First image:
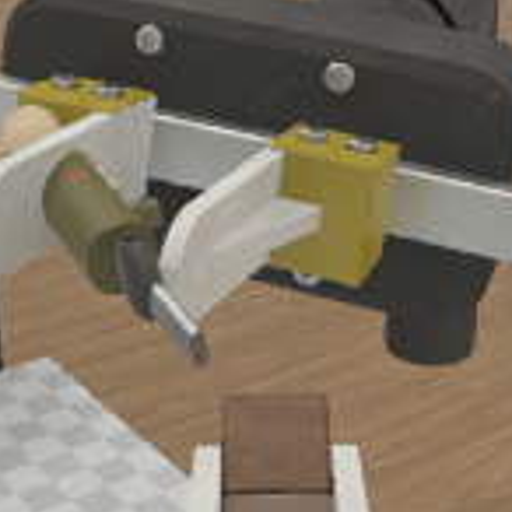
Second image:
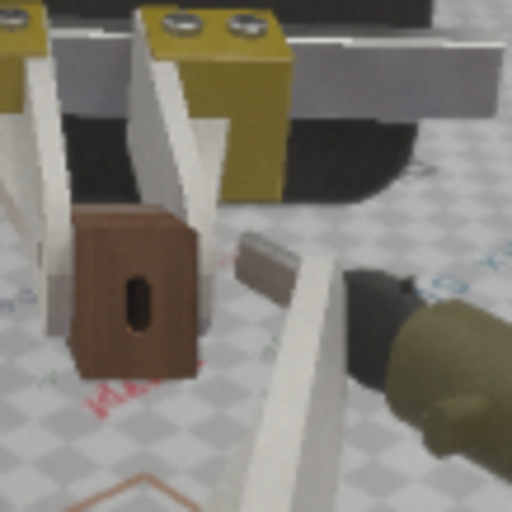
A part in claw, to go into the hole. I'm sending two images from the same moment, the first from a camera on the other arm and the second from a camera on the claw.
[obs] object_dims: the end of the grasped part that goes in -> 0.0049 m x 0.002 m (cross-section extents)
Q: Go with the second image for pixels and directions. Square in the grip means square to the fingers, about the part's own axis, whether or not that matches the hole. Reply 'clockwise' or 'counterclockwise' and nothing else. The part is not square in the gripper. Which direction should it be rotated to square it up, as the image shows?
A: counterclockwise

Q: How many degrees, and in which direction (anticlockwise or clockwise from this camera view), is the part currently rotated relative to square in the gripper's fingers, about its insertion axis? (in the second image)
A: 13°, clockwise

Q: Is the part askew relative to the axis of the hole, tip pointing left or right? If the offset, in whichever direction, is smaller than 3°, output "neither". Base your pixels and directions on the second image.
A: left

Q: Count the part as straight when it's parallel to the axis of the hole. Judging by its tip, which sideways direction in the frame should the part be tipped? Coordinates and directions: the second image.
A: Right

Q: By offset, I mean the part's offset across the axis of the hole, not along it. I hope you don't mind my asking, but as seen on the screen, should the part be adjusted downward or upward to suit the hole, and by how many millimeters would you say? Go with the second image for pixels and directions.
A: Downward, 5.3 mm

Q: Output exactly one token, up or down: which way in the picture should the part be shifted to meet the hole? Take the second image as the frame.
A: down

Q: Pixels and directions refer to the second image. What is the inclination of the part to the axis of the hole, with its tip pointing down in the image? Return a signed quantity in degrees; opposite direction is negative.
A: -14

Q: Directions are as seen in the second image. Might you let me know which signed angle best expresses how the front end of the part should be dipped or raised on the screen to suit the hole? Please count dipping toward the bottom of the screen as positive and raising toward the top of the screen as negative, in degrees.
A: +14°
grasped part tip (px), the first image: (198, 349)
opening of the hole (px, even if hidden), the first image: (276, 433)
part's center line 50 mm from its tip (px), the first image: (62, 184)
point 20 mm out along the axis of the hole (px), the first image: (273, 303)
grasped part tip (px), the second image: (244, 255)
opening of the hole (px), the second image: (138, 304)
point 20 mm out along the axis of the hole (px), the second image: (168, 343)
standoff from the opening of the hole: 0.78 cm
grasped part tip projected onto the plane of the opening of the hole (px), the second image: (229, 245)
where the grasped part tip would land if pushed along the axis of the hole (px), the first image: (196, 403)

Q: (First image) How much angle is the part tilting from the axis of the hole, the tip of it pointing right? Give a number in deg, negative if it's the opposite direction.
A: 26

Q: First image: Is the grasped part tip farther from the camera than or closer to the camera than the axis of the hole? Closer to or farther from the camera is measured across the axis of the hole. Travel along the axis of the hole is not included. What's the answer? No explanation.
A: closer

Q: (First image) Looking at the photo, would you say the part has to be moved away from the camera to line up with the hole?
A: Yes
